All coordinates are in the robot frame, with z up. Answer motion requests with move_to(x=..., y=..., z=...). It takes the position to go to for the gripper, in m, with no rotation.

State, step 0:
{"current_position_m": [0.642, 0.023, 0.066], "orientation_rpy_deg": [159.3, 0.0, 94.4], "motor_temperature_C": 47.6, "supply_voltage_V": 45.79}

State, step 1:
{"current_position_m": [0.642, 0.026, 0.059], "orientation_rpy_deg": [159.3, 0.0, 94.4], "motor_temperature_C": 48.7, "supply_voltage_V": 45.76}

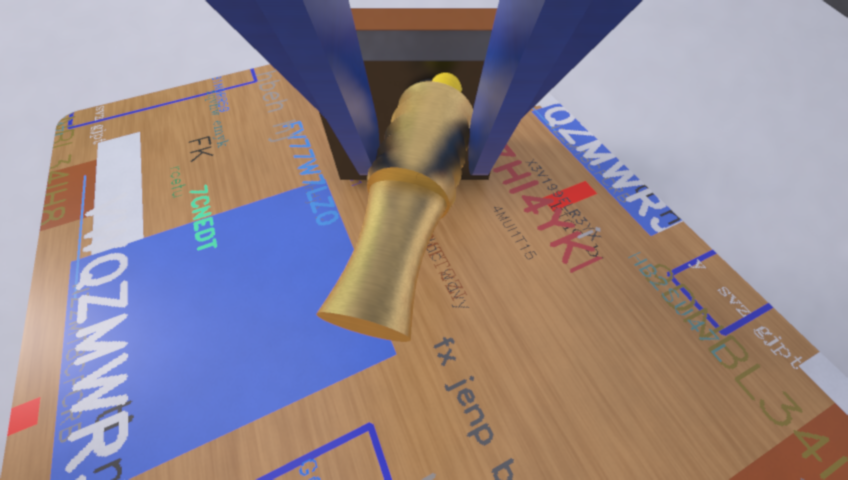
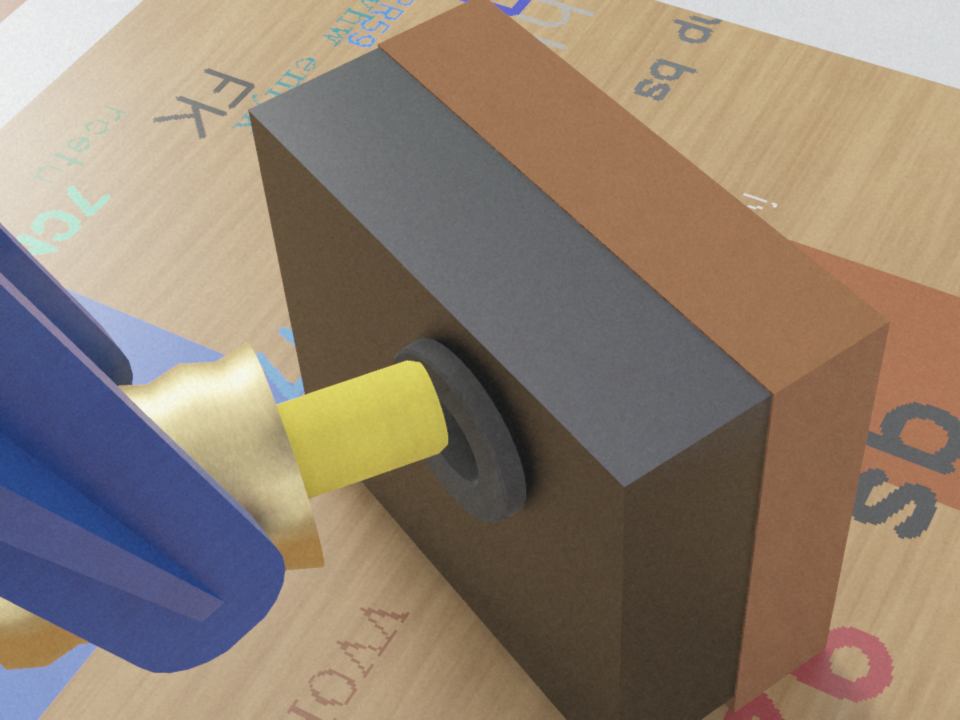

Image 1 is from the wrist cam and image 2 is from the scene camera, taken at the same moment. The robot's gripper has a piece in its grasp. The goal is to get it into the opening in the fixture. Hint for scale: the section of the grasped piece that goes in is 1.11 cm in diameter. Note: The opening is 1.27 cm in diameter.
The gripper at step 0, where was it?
[0.642, 0.023, 0.066]
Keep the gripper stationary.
move_to(x=0.642, y=0.026, z=0.059)
